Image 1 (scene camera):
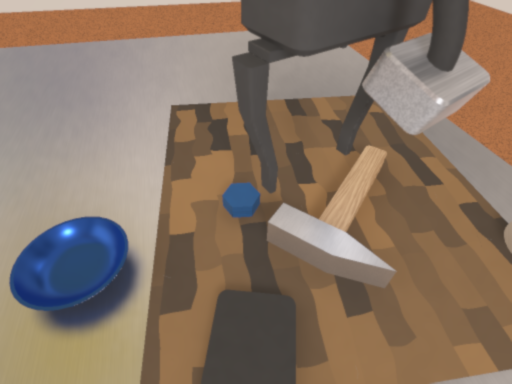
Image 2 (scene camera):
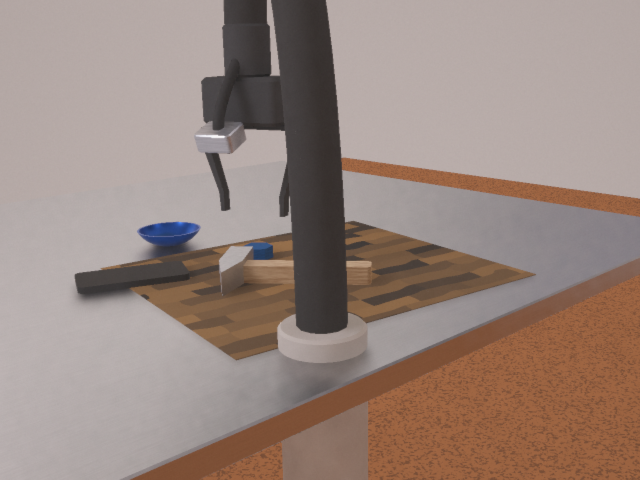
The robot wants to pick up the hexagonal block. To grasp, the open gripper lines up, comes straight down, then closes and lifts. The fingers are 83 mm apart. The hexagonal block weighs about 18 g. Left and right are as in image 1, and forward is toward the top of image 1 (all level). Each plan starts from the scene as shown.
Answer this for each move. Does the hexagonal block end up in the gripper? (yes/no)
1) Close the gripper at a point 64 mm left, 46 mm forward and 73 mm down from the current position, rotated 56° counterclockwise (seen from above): yes
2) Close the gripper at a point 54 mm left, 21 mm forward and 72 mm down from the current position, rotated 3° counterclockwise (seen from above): yes
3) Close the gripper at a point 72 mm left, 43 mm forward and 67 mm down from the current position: no
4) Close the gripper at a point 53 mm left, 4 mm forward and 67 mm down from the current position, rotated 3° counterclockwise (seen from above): no
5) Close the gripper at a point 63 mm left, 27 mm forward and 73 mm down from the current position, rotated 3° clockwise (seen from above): yes
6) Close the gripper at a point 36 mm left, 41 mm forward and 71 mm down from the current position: no
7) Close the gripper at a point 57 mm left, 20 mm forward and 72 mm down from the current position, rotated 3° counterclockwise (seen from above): yes
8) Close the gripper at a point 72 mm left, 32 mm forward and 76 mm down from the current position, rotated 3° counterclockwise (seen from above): yes
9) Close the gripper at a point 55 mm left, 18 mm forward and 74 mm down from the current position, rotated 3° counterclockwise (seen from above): yes
